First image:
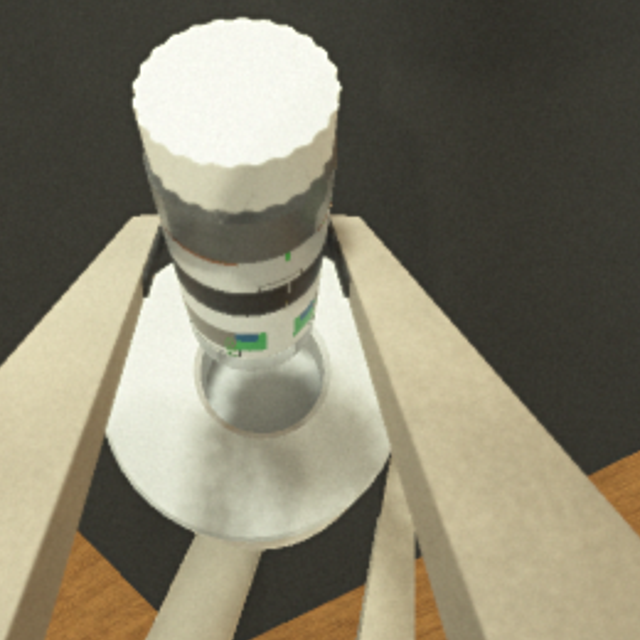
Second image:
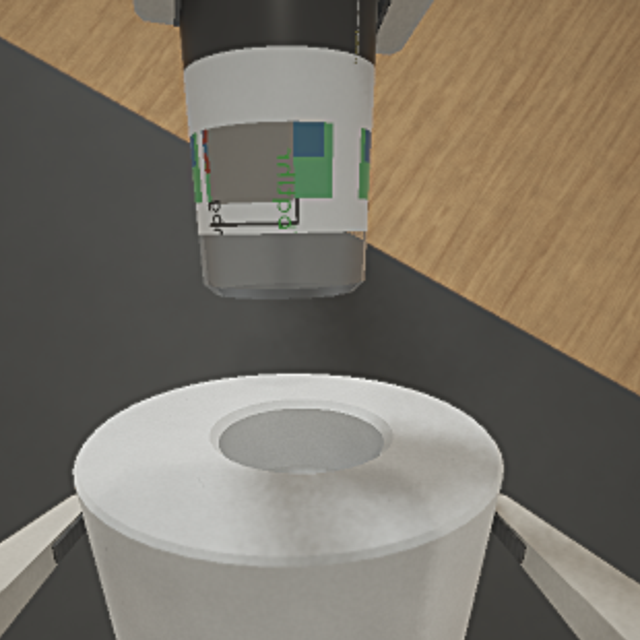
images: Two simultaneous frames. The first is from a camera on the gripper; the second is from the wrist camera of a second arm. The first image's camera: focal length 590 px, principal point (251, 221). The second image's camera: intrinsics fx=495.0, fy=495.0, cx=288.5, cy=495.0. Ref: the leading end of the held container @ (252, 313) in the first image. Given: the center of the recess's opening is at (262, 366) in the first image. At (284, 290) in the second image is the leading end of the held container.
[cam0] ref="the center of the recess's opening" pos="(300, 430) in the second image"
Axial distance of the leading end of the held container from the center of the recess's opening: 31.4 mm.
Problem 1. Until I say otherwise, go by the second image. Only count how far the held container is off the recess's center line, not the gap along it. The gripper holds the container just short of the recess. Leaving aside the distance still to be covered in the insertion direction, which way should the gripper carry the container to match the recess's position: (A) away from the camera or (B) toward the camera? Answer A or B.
B
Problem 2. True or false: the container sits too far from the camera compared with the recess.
True
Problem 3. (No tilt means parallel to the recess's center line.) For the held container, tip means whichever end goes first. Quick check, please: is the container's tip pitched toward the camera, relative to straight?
Yes
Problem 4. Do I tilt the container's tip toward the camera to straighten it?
No.
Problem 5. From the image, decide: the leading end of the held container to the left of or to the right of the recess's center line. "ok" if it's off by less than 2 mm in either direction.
left
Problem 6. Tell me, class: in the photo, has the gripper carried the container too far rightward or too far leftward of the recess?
It has carried it too far leftward.
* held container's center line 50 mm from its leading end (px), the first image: (245, 214)
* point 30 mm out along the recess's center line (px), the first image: (259, 334)
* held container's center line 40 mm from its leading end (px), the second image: (278, 53)
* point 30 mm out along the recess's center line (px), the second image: (300, 300)
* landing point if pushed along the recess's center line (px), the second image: (286, 423)
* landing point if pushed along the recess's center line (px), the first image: (256, 350)
